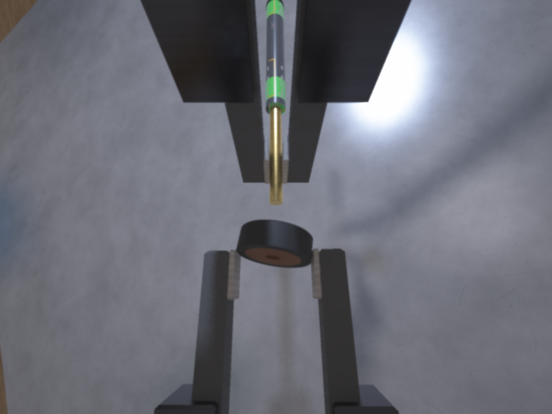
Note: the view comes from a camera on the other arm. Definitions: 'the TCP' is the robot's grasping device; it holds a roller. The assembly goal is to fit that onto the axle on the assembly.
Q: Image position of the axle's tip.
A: [276, 203]
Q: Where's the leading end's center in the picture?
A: [276, 234]
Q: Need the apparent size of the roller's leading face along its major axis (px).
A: 73
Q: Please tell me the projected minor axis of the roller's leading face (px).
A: 26
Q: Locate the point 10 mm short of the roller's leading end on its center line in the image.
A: [273, 255]
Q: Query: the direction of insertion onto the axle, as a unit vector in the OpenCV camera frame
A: [-0.01, -0.95, 0.30]
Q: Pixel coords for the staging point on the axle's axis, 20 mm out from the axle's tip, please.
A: [276, 245]
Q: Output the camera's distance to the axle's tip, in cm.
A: 11.7 cm
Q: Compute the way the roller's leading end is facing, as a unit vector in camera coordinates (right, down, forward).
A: [0.15, -0.88, 0.45]
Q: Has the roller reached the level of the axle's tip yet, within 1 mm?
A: no
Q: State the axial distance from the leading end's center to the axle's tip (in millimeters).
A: 14.8
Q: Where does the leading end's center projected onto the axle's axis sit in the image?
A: [276, 233]
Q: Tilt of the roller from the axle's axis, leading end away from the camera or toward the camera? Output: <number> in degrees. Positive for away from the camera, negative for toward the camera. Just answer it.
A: 9
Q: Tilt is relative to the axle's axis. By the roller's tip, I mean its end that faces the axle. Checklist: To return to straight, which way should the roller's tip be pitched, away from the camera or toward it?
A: The tip should be pitched 9° toward the camera.
